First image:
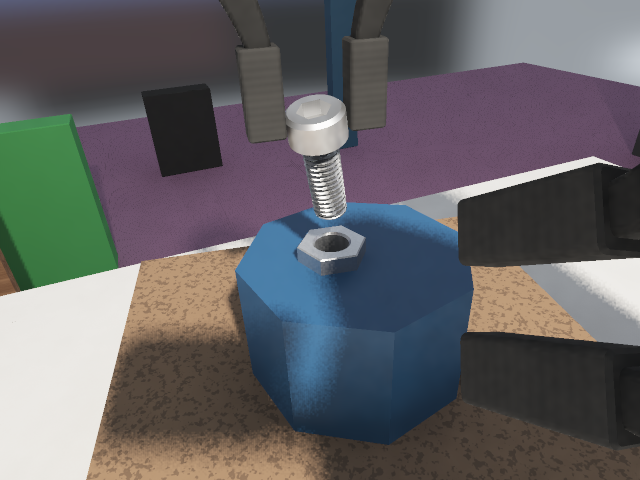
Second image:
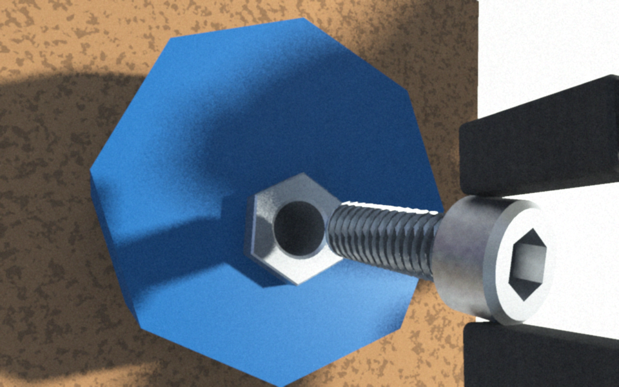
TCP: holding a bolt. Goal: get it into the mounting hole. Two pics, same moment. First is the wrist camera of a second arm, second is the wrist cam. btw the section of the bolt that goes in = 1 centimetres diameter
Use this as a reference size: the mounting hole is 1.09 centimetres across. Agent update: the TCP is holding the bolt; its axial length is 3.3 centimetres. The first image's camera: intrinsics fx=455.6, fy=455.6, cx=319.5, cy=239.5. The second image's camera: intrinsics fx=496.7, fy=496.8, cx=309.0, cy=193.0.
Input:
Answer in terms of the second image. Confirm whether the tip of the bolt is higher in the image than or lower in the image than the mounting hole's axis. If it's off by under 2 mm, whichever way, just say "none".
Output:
none

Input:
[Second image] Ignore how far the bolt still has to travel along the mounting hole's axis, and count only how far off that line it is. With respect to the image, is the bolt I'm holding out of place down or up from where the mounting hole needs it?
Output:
down

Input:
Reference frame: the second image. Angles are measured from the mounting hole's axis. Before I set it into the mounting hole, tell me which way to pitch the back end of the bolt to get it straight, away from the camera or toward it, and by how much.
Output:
Toward the camera by 13°

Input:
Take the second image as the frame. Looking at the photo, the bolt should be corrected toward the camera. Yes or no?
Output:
Yes

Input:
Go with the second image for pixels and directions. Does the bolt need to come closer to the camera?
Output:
Yes.
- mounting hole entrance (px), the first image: (331, 241)
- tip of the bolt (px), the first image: (330, 209)
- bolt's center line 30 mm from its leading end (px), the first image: (315, 121)
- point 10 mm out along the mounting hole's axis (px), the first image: (330, 213)
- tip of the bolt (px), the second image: (345, 229)
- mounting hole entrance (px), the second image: (301, 228)
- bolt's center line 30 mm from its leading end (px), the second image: (502, 259)
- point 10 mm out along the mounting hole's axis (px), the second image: (322, 225)
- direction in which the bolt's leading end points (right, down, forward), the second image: [-0.60, -0.07, 0.80]
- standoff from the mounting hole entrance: 13.1 mm
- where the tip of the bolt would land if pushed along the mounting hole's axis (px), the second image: (315, 232)
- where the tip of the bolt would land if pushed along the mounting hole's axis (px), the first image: (332, 246)
